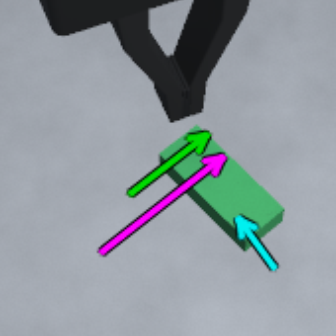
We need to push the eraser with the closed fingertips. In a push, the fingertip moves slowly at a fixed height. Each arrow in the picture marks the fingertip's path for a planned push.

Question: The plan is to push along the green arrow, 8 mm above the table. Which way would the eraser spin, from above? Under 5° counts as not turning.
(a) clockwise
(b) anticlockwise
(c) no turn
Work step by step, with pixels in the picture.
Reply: The push goes from (131, 193) to (206, 135).
In the picture, it goes mostly right.
The center of mass is at (220, 187).
The push's line passes above the center of mass.
Pushing right, above the center of mass, turns it clockwise.
Answer: a
